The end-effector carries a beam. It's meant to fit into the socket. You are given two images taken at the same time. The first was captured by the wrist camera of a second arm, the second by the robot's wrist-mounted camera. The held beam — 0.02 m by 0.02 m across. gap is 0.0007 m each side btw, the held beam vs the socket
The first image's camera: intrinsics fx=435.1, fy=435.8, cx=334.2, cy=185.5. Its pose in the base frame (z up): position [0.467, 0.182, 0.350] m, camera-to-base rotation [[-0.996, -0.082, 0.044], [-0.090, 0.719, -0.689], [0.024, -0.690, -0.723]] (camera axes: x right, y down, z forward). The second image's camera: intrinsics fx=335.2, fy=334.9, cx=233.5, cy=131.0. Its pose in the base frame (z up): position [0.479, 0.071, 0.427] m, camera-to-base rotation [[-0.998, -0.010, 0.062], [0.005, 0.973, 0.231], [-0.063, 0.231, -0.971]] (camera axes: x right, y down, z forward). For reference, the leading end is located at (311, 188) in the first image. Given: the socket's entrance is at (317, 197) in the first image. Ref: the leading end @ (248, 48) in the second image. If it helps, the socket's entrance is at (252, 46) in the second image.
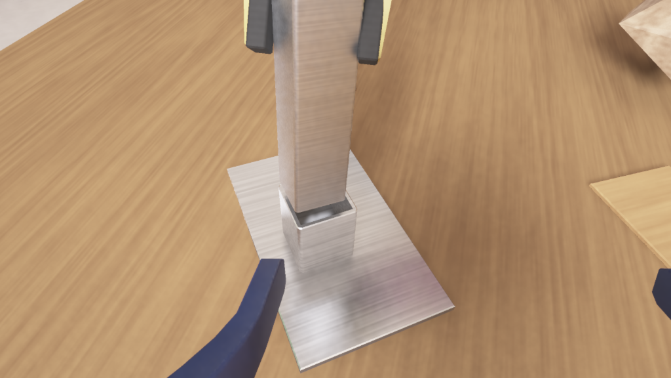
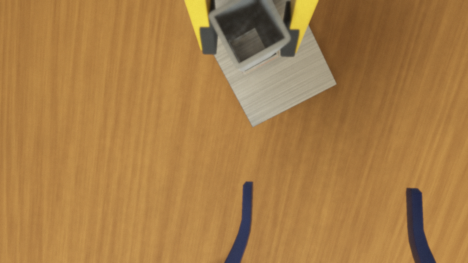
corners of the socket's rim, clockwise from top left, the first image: (282, 186), (331, 172), (353, 208), (300, 225)
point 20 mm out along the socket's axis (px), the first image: (316, 159)
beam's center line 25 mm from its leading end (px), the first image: (313, 135)
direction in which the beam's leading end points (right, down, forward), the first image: [-0.05, 0.73, 0.68]
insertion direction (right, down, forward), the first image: [-0.02, 0.69, 0.72]
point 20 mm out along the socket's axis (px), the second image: (251, 46)
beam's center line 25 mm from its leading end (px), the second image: (248, 44)
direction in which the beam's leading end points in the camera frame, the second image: [0.04, -0.17, 0.99]
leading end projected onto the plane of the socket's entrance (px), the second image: (248, 48)
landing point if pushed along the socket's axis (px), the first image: (311, 199)
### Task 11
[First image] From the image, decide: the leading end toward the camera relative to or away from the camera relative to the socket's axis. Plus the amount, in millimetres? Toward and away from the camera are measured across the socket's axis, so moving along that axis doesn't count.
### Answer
1 mm toward
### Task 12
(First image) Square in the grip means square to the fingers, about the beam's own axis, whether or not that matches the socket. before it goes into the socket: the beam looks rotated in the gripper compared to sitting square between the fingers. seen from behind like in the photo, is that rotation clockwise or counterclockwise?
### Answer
counterclockwise
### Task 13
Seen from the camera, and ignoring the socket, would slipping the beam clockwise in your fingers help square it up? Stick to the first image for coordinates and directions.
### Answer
Yes
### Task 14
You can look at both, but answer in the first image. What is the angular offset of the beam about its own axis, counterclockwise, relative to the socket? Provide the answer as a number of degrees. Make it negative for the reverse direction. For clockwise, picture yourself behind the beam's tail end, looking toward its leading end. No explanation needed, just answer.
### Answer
0
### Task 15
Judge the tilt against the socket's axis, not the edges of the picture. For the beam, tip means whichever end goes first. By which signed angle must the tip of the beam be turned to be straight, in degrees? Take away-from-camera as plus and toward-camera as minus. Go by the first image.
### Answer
+4°
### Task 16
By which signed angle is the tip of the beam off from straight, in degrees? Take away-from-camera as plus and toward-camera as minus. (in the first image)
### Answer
-4°
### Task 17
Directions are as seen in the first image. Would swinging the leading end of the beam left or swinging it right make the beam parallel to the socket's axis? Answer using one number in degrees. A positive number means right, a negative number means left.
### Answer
2
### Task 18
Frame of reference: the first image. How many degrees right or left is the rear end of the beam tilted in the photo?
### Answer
2° right.
